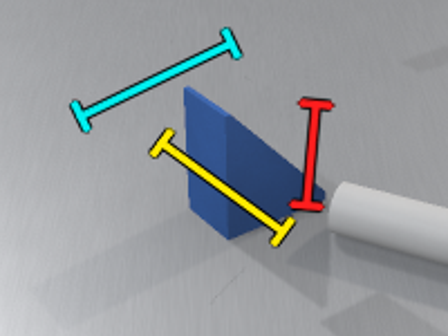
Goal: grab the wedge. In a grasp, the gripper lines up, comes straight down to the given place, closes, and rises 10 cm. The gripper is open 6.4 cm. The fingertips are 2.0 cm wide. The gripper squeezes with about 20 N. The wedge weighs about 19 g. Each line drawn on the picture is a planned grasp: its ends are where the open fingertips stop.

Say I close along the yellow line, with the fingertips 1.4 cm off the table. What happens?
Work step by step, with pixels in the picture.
Open fingertips: (161, 142) and (282, 231)
Way in: clear.
The fingers overlap it by 3.0 cm from their tips.
Width at the pads: 2.1 cm
Once gripped, the pads press on it head-on.
Weight: about 19 g
Center of mass: (243, 169), 1.0 cm horizontally from the middle of where it's gripped
The pads can hold that.
Answer: It's held firmly, and lifts cleanly.
